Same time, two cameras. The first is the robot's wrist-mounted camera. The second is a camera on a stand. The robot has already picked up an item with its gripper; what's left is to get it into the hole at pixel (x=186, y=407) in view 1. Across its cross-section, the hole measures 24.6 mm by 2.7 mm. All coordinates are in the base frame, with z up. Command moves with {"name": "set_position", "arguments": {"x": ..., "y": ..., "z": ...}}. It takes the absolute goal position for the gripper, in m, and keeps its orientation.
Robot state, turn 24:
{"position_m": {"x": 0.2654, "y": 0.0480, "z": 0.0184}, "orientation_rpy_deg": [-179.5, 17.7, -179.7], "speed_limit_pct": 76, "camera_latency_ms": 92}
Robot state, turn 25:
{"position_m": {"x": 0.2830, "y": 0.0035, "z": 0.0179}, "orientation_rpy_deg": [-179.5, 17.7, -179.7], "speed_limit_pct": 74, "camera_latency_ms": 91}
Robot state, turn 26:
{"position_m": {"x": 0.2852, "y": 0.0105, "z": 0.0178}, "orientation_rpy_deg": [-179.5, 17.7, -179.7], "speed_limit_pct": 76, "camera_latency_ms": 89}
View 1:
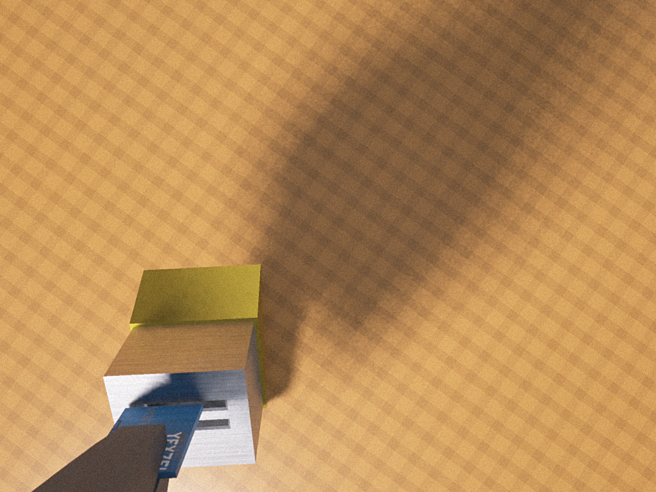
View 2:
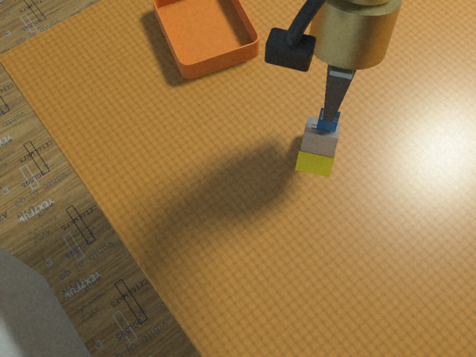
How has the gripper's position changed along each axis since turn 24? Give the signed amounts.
{"x": 0.0198, "y": -0.0375, "z": -0.0006}
